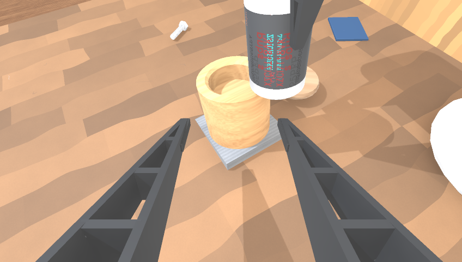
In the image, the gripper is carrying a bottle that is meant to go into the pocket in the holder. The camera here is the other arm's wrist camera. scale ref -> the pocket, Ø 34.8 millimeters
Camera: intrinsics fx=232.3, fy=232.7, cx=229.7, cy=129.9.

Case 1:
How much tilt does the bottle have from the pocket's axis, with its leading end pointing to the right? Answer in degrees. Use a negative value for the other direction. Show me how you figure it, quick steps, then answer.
Leading end at [276, 84]
30 mm back along its center line: [278, 39]
If it were straight, that would be at [278, 39]
The difference has a component of 0.8 px to the left
At about 1.89 px/mm, that's 0.8 / 1.89 = 0.4 mm
Its tail end leans asin(0.4 / 30) = 1° that way, so its leading end points to the right
Answer: 1

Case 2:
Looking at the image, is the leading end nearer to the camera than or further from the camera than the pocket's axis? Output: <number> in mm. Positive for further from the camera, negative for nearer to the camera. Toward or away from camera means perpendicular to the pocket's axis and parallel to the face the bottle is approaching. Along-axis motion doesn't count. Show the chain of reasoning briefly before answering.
Leading end at [276, 84], pocket at [232, 76]
Gap along the axis ≈ 0.5 mm
Pushed straight in, it lands at [276, 84]
Its miss has a component of 10.9 px nearer to the camera
Scale that way ≈ 0.95 px/mm
Offset = 10.9 / 0.95 = 11.5 mm
Answer: -11.5
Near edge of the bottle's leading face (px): [278, 99]
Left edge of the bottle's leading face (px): [253, 85]
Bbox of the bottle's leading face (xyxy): [253, 70, 300, 99]
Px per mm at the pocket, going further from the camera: 0.9
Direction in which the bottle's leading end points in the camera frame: [0.12, 0.66, 0.74]
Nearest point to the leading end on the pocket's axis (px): [232, 76]
